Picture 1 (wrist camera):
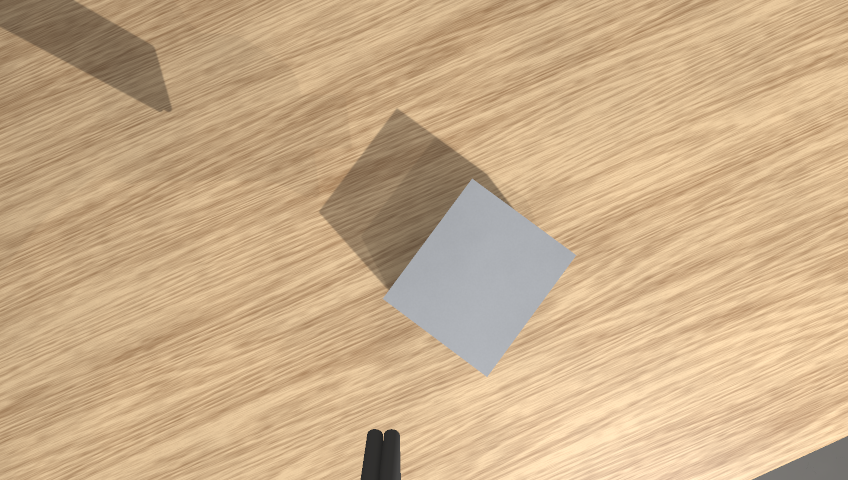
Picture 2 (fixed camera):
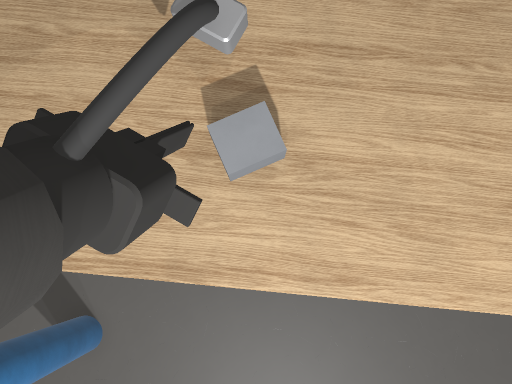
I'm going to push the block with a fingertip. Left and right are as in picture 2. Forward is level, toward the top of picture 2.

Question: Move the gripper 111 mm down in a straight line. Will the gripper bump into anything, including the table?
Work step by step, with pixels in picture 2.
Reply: Path of the gripper's tip: [185, 133] to [199, 158]
Height above the table: 145 mm to 34 mm
Nothing is in the way.
Answer: No
